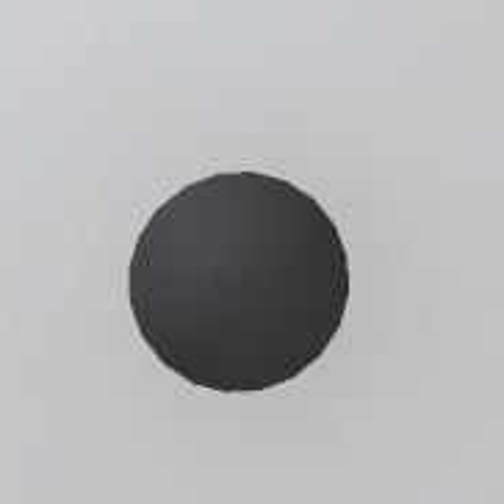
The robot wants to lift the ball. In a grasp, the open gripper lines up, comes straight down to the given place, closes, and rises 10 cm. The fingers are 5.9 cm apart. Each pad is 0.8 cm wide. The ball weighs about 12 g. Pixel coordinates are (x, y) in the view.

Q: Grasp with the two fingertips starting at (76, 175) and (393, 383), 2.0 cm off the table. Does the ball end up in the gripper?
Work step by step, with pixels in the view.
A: Way in: clear.
The fingers overlap it by 1.4 cm from their tips.
Width at the pads: 3.2 cm
Once gripped, the pads press on it about 10° from head-on.
Weight: about 12 g
Center of mass: (240, 281), 0.0 cm horizontally from the middle of where it's gripped
The pads can hold that.
Answer: Yes.
